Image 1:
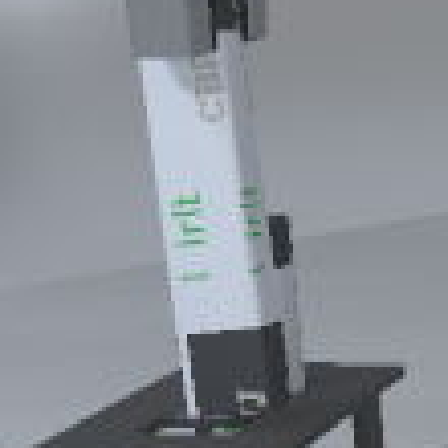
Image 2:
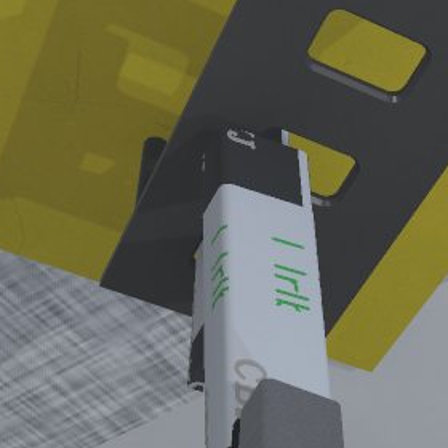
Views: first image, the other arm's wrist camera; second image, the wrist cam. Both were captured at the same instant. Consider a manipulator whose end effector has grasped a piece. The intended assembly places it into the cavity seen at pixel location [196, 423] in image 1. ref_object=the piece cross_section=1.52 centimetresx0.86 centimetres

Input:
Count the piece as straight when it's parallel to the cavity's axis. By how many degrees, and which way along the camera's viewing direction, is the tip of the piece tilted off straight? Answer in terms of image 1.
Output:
6° toward the camera

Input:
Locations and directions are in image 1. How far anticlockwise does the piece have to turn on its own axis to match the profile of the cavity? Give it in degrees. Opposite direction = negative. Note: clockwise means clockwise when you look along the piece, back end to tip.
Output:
0

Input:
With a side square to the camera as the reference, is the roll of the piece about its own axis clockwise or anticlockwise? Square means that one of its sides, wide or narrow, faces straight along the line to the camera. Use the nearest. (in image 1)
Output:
Clockwise

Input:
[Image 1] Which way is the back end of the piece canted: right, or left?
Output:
It's canted left.

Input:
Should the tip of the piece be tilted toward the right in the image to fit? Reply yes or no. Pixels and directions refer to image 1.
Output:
no

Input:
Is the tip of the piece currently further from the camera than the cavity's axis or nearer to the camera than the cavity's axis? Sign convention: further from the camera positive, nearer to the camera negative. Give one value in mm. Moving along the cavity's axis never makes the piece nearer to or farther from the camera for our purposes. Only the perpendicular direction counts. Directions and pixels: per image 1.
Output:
-4.0

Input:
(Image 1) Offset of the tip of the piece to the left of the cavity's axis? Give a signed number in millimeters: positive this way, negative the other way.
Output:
-7.1

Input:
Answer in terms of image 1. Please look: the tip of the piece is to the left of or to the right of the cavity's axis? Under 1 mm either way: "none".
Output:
Right
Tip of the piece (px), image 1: [240, 409]
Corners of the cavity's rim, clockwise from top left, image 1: [136, 431], [165, 414], [256, 416], [229, 433]
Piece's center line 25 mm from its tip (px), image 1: [218, 249]
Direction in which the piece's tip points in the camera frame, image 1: [0.14, 0.99, -0.05]
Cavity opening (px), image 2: [301, 167]
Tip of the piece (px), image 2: [255, 157]
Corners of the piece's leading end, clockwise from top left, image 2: [220, 122], [310, 153], [287, 190], [199, 161]
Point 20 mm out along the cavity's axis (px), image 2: [303, 249]
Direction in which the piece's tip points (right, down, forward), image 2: [-0.07, -0.78, 0.62]
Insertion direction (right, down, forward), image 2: [-0.03, -0.72, 0.70]
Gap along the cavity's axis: 2.4 mm
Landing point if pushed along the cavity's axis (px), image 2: [255, 148]
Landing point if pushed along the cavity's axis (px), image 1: [242, 425]

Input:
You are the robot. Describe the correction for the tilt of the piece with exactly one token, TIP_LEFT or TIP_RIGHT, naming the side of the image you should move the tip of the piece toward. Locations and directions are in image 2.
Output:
TIP_RIGHT
